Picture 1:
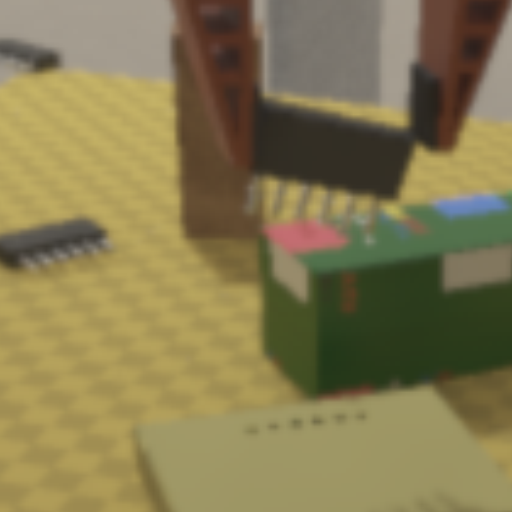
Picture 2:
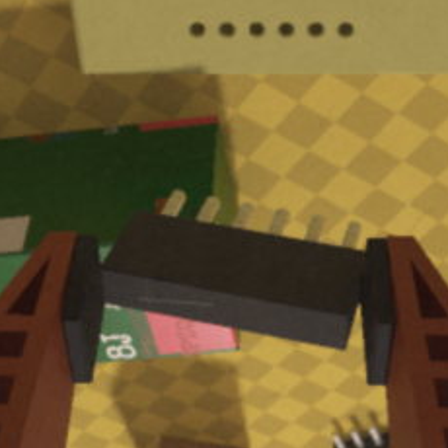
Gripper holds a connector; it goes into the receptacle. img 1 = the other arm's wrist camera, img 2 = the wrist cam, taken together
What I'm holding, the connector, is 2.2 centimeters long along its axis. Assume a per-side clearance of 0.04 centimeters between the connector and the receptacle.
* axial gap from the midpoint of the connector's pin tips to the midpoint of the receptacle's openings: 44.3 mm
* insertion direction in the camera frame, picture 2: [0.00, -0.69, 0.72]
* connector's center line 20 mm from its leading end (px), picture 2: (224, 301)

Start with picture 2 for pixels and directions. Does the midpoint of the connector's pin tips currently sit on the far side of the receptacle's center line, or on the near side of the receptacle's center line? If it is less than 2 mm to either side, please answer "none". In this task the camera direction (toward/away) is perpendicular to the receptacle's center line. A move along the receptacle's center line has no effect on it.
none

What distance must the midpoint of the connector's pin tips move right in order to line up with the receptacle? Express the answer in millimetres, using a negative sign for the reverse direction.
0.9

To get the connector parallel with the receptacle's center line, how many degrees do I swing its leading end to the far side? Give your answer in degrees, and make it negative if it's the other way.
-8
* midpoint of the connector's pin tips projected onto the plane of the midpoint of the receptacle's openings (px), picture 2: (266, 33)
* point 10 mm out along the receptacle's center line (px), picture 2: (271, 64)
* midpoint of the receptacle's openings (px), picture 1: (307, 422)
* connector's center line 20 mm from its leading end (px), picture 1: (338, 127)
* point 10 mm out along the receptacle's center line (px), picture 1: (307, 380)
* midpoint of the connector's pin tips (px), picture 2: (265, 211)
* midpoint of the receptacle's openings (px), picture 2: (271, 29)
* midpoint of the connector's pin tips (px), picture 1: (310, 222)
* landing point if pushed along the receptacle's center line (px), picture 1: (310, 420)
